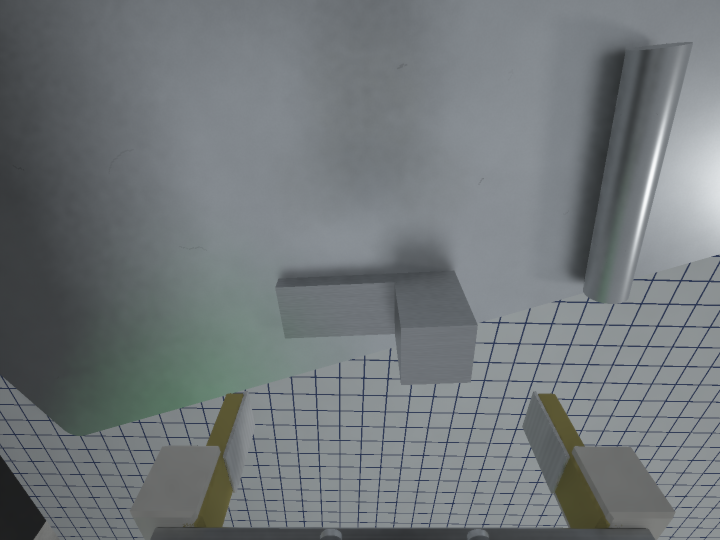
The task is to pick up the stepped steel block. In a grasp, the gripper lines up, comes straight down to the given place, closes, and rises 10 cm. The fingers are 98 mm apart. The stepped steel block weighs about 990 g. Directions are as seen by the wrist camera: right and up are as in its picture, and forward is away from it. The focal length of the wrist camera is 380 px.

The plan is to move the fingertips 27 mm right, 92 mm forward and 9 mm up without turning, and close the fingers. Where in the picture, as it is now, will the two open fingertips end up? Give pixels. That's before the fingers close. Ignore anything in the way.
(340, 336) and (504, 336)

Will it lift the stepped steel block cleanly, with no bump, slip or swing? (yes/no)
yes

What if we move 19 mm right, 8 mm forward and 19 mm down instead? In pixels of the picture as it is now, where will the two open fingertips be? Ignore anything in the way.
(308, 453) and (568, 453)

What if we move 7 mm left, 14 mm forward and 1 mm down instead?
(243, 398) and (493, 398)
